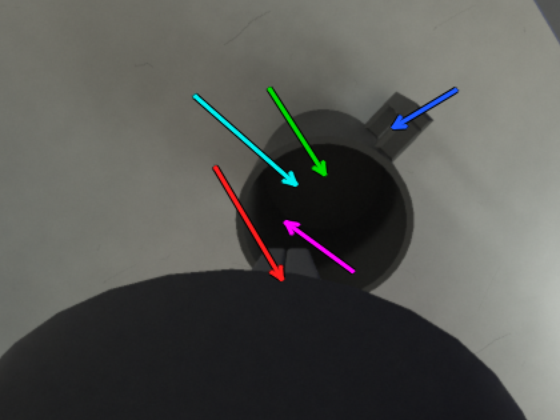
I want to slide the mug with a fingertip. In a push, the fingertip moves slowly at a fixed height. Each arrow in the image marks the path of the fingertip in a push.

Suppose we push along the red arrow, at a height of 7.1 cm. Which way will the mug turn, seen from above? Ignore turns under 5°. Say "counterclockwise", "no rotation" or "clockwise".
counterclockwise
